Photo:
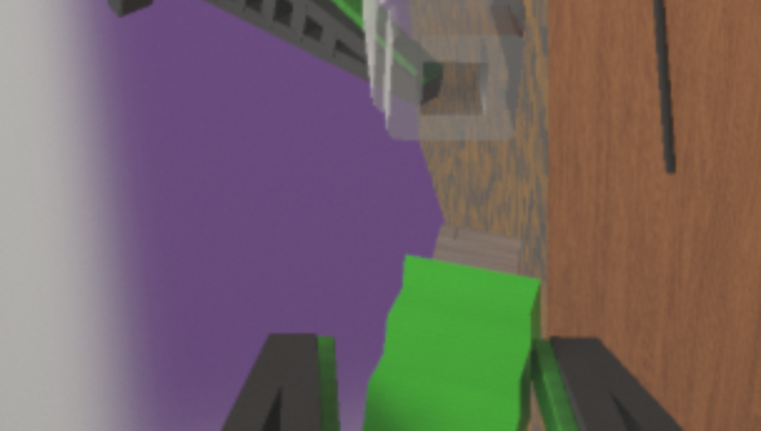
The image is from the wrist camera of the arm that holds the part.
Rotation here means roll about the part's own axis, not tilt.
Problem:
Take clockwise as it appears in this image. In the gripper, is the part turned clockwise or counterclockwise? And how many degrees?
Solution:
6 degrees counterclockwise
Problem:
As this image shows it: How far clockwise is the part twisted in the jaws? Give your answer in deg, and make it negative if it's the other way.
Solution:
-6
